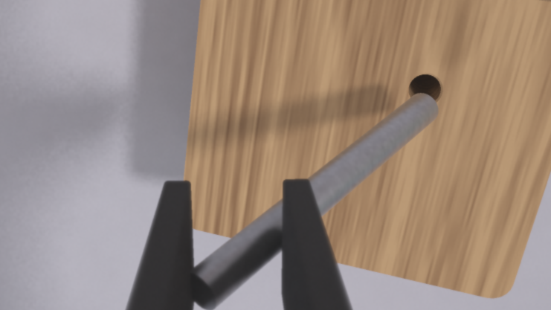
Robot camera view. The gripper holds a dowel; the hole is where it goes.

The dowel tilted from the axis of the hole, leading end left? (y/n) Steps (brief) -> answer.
Leading end at (423, 108)
50 mm back along its center line: (244, 254)
If it were straight, that would be at (421, 212)
The difference has a component of 179.1 px left
At about 8.02 px/mm, that's 179.1 / 8.02 = 22.3 mm
Its rear end leans asin(22.3 / 50) = 26° that way, so its leading end points right
Answer: no

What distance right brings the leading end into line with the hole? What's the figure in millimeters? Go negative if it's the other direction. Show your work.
Leading end at (423, 108), hole at (424, 90)
Gap along the axis ≈ 10.3 mm
Pushed straight in, it lands at (423, 95)
Its miss has a component of 0.3 px left
Scale that way ≈ 5.31 px/mm
Offset = 0.3 / 5.31 = 0.1 mm
Answer: 0.1

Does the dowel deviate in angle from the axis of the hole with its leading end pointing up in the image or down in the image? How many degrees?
14° up

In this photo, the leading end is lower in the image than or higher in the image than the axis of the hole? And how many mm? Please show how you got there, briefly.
Leading end at (423, 108), hole at (424, 90)
Gap along the axis ≈ 10.3 mm
Pushed straight in, it lands at (423, 95)
Its miss has a component of 5.7 px down in the image
Scale that way ≈ 5.06 px/mm
Offset = 5.7 / 5.06 = 1.1 mm
Answer: 1.1 mm lower
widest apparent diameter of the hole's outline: 33 px
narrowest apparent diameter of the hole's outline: 30 px
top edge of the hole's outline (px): (426, 74)
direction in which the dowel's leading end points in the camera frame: [0.66, -0.48, 0.58]
